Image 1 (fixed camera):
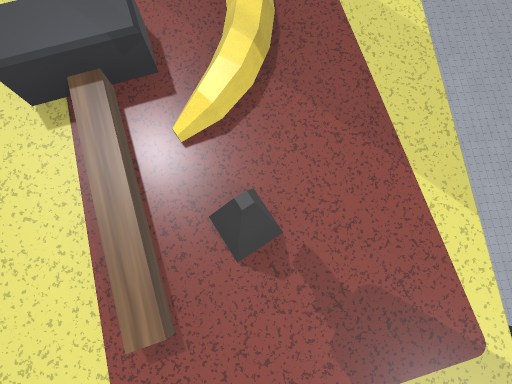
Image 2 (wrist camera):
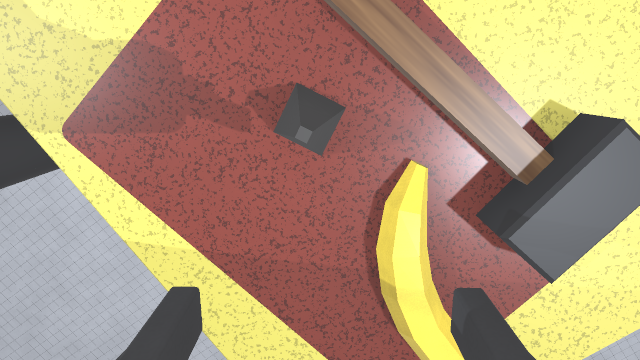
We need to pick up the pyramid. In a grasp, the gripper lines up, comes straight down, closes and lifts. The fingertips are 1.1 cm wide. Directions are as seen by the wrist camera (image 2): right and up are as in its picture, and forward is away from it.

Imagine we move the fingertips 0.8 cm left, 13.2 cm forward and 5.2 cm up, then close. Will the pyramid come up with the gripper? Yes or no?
No
